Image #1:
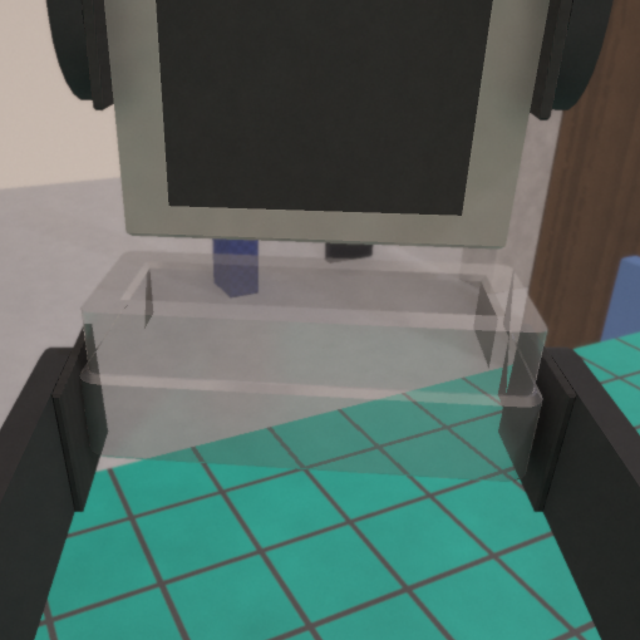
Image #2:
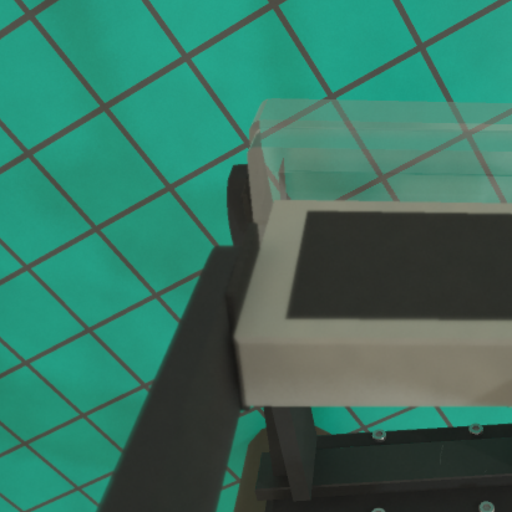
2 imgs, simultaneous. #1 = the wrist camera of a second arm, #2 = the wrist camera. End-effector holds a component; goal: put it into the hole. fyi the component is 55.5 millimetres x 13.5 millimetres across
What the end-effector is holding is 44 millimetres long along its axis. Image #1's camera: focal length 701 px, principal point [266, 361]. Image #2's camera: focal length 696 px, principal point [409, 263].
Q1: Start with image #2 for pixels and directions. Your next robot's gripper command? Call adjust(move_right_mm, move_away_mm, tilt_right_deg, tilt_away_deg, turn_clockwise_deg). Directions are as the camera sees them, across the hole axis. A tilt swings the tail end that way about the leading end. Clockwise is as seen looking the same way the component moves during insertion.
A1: adjust(0.0, 0.0, 0, 0, 0)
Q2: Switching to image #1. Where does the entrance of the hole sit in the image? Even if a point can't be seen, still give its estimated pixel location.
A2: [310, 286]
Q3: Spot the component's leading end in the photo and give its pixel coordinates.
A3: [313, 229]
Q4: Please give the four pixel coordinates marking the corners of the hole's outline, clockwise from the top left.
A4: [149, 263], [481, 276], [499, 313], [127, 297]
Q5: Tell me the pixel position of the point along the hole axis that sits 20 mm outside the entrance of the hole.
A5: [315, 161]
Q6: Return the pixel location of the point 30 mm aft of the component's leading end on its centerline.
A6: [321, 14]
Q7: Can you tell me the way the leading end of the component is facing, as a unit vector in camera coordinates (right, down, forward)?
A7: [-0.01, 0.87, 0.48]
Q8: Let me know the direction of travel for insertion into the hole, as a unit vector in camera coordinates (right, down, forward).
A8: [-0.01, 0.87, 0.48]
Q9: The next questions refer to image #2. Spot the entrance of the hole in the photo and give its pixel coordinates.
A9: [413, 207]
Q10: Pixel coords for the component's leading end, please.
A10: [414, 229]
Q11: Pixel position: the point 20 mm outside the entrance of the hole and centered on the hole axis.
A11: [416, 256]
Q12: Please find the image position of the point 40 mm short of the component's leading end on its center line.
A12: [424, 357]
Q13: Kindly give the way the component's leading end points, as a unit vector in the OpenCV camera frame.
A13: [-0.03, -0.53, 0.84]
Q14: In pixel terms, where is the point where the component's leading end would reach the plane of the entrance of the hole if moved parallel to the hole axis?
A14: [413, 207]
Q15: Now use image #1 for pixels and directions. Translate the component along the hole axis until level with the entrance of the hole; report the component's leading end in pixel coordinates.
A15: [310, 286]
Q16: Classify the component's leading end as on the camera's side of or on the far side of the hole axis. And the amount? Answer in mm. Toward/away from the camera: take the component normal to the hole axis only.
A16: 0 mm
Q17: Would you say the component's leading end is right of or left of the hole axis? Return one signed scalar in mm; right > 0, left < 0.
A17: 0
